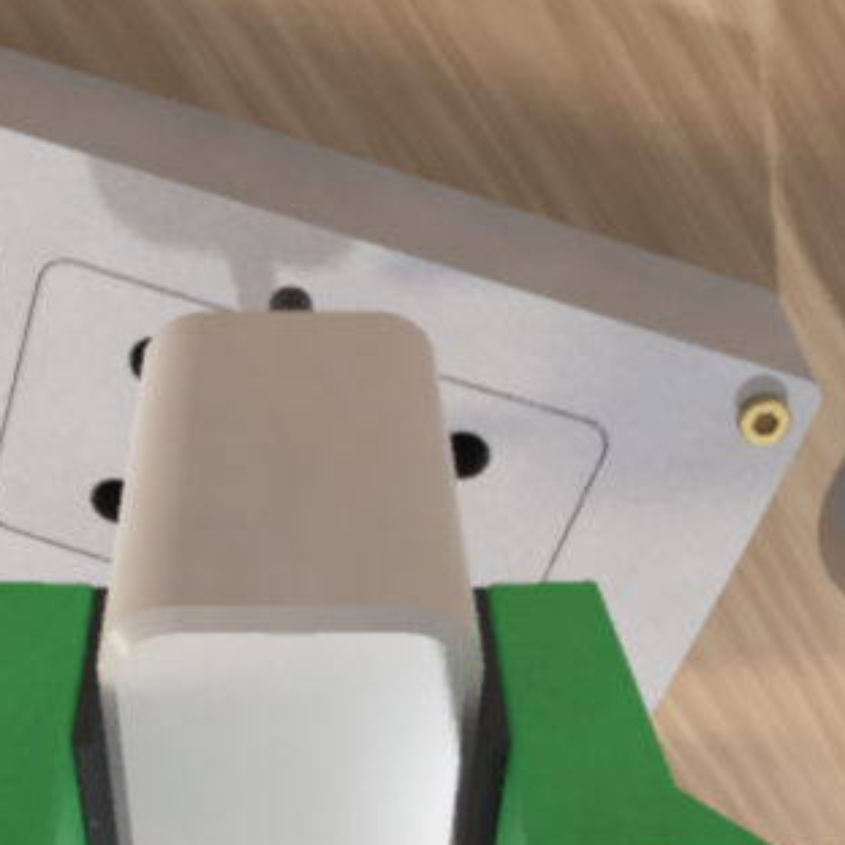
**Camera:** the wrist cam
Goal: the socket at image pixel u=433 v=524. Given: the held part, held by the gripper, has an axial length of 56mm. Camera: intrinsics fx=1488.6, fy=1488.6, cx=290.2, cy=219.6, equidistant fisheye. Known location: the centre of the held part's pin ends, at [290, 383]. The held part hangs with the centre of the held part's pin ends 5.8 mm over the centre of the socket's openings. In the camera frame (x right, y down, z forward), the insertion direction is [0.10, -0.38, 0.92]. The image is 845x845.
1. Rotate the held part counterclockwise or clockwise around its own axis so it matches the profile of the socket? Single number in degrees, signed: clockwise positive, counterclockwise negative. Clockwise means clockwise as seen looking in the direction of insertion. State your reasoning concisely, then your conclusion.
Across its tip, its midline runs from [270, 383] to [311, 383]
Matched to the socket, that would run from [270, 378] to [310, 388]
So it's rolled about 16° counterclockwise
Answer: +16
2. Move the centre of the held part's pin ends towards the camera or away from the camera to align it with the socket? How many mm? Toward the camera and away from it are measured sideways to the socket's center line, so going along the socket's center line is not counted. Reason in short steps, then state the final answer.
Tip at [290, 383], socket at [433, 524]
Gap along the axis ≈ 5.8 mm
Pushed straight in, it lands at [296, 356]
Its miss has a component of 152.7 px towards the camera
Scale that way ≈ 7.9 px/mm
Offset = 152.7 / 7.9 = 19.3 mm
Answer: away, 19.3 mm
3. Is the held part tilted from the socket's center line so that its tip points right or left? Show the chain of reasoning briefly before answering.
Tip at [290, 383]
50 mm back along its center line: [290, 747]
If it were straight, that would be at [222, 710]
The difference has a component of 70.1 px right
At about 13.56 px/mm, that's 70.1 / 13.56 = 5.2 mm
Its back end leans asin(5.2 / 50) = 6° that way, so its tip points left
Answer: left
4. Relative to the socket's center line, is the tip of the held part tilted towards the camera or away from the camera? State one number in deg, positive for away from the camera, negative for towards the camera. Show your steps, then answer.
If it were straight, the held part would be seen about 30° from end-on
It's seen about 33° from end-on
Its back end leans 33 - 30 = 3° away from the camera, so its tip points towards the camera
Answer: -3
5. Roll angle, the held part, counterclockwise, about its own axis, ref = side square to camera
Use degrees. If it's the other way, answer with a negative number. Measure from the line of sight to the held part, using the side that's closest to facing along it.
0
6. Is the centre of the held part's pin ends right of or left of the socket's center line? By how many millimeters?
left, 16.6 mm
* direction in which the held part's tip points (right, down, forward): [0.00, -0.45, 0.89]
